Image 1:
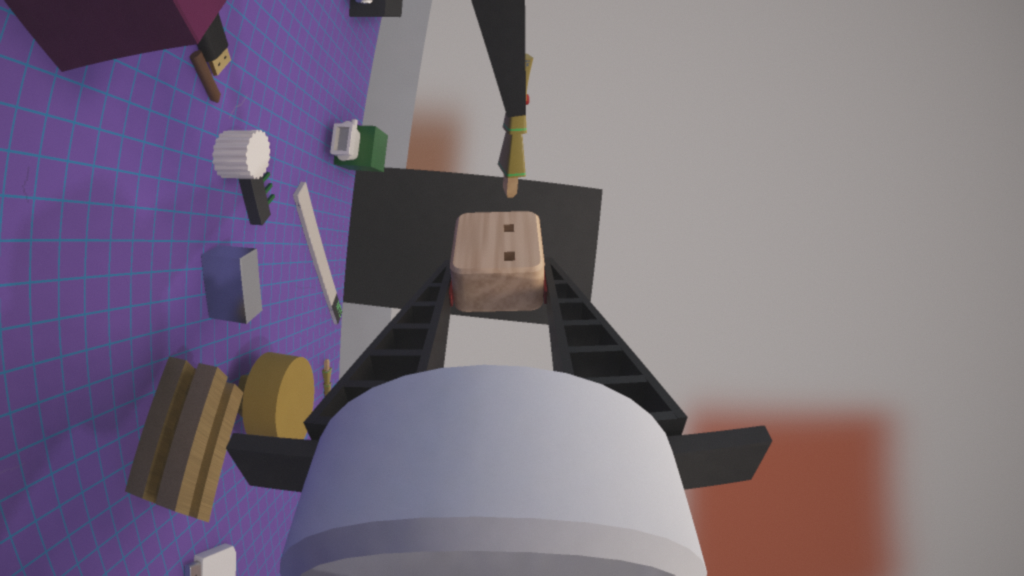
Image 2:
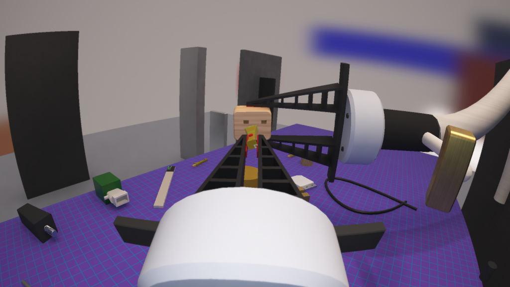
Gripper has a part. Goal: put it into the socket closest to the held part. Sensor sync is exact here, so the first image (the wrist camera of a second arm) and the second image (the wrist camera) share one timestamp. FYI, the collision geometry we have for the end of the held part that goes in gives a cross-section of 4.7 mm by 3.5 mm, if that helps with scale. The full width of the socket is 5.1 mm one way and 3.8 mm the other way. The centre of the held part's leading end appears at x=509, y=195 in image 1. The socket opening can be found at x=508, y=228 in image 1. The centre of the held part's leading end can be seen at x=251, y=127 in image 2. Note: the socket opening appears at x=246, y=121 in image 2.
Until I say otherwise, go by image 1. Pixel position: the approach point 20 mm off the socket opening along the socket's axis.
x=507, y=179
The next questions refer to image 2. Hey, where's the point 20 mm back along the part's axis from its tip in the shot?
x=251, y=133
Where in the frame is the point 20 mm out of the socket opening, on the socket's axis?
x=245, y=129
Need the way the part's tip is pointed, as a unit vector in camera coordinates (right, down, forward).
[-0.01, -0.33, 0.94]
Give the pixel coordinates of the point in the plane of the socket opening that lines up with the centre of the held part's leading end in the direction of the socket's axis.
x=251, y=121
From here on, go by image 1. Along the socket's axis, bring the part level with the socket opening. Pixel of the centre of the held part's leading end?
x=510, y=235
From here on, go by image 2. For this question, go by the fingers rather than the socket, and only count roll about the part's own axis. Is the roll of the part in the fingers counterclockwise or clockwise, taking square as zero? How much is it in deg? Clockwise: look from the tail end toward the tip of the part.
Unclear from this view: probably between 5° clockwise and 28° counterclockwise. I'd look again from closer, or from another side.
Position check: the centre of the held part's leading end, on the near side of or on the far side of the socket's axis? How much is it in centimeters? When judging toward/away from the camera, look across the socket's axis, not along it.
0.1 cm to the near side
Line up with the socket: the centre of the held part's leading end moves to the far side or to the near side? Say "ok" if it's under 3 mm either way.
ok
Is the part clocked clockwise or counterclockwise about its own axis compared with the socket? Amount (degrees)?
Hard to tell from this view: somewhere between 4° counterclockwise and 37° counterclockwise. I'd look again from closer, or from another side.
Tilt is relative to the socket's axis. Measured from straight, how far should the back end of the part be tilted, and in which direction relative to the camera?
5°, away from the camera
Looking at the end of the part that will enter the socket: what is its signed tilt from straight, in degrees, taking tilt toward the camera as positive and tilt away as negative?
-5°
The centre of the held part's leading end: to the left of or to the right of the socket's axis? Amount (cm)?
0.5 cm right
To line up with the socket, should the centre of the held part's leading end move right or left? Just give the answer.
left
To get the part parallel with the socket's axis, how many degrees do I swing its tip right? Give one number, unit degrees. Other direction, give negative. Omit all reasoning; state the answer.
0
